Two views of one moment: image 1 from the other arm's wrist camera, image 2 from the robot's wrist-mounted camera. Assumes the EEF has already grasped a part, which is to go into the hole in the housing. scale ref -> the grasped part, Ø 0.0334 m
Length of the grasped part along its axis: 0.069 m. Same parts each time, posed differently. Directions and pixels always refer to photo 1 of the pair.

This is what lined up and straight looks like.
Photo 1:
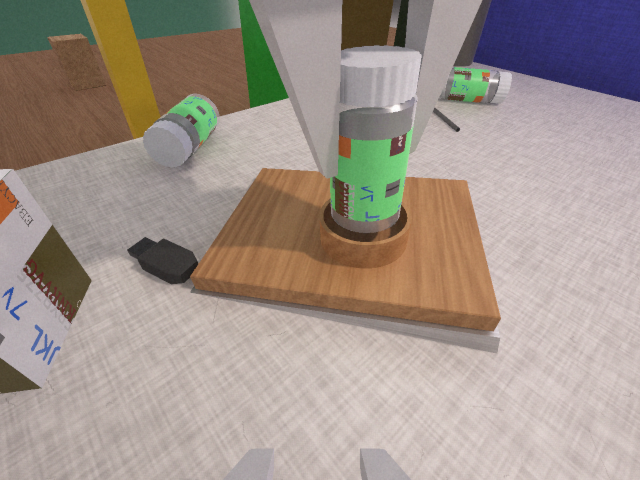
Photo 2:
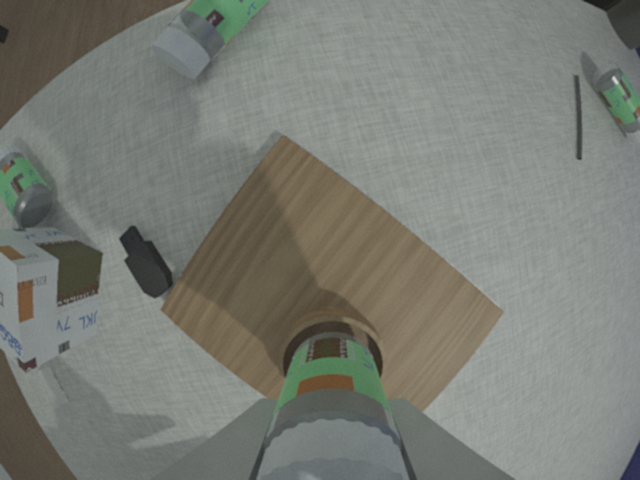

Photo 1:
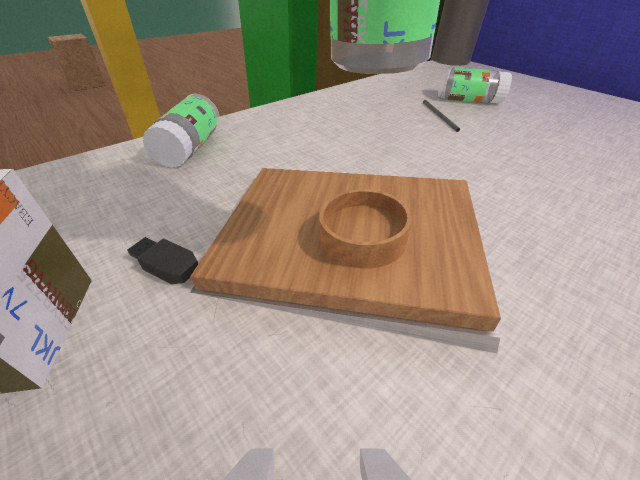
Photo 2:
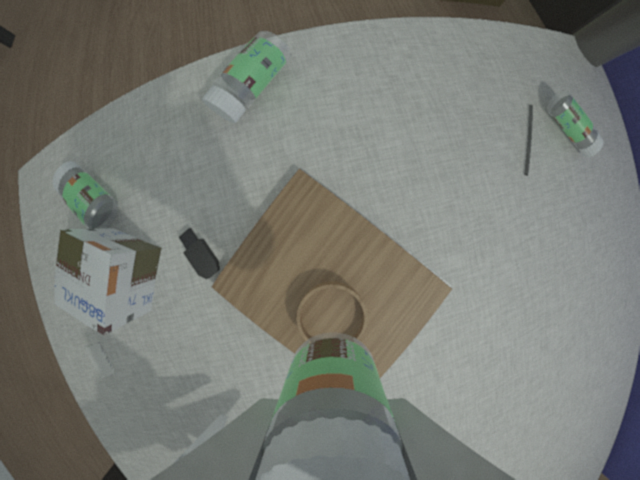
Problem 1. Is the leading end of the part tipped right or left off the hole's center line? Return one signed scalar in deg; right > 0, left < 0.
0
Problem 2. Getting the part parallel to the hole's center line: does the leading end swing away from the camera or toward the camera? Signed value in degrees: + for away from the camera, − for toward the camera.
0
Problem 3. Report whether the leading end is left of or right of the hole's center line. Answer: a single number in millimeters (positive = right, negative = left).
1.8
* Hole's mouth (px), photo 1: (364, 214)
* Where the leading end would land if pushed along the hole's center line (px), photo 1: (368, 216)

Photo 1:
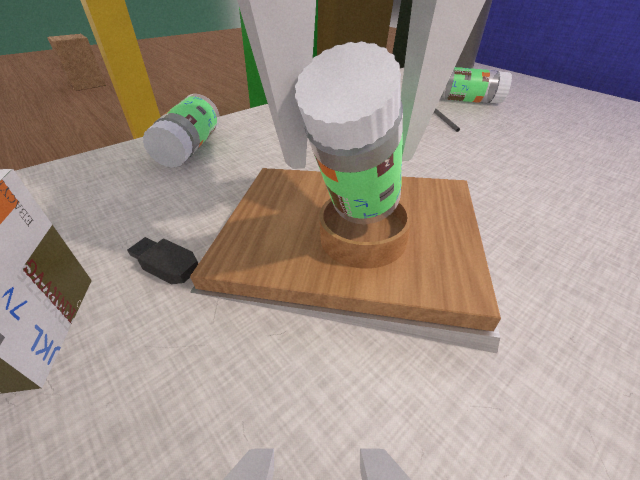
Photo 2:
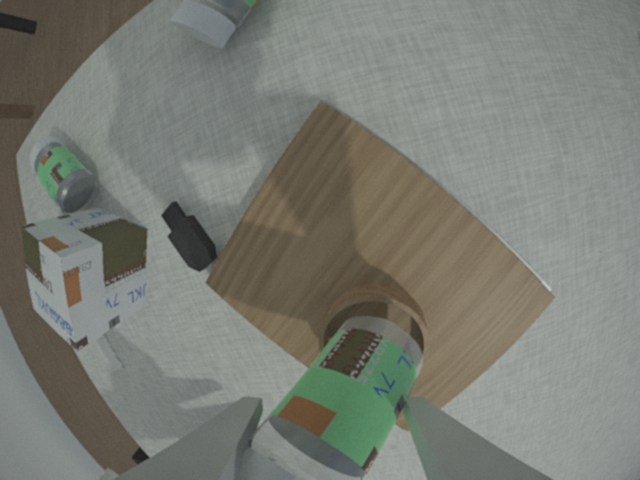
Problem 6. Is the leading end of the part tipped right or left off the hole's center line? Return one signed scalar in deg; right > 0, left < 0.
7
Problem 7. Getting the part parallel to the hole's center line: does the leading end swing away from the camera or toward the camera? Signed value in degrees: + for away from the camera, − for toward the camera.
-27
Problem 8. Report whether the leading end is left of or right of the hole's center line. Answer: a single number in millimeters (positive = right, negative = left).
0.1
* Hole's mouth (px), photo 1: (364, 214)
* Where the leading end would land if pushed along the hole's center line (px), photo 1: (365, 206)

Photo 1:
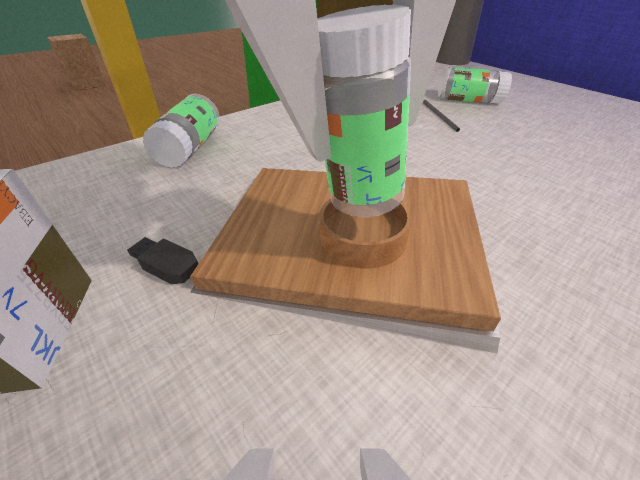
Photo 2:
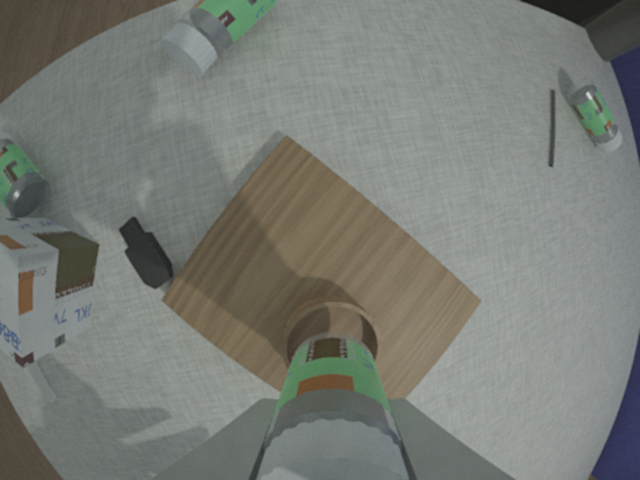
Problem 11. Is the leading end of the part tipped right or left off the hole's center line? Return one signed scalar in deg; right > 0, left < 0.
5
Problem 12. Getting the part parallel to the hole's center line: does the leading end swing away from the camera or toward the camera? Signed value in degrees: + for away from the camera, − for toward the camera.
-3
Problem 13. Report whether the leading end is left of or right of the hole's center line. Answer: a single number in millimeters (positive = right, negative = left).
0.5
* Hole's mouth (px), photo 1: (364, 214)
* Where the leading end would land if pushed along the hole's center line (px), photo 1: (365, 218)

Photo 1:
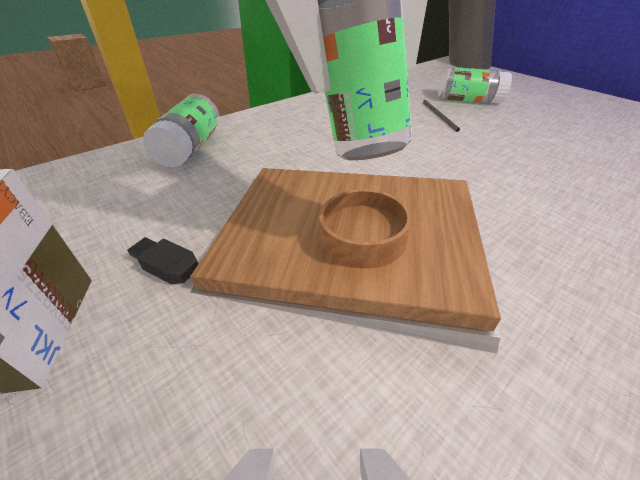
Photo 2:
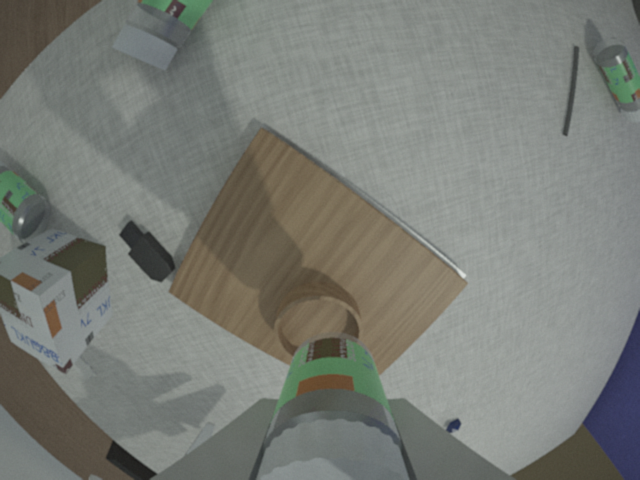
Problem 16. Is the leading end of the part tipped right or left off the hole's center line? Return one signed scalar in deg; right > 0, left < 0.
12
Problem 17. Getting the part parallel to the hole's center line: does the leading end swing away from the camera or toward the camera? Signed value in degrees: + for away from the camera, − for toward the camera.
14
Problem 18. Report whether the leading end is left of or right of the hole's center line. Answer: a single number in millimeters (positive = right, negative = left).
2.2
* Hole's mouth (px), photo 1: (364, 214)
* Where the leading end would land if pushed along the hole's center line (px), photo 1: (369, 205)
